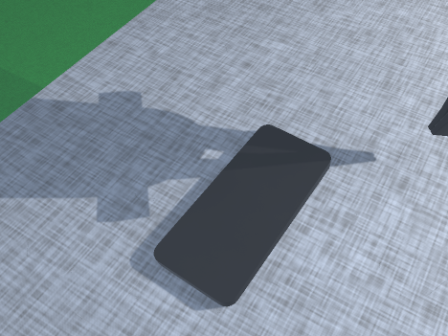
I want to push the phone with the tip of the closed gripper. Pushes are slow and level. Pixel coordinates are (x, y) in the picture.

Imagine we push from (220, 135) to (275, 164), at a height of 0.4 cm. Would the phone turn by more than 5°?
Yes.
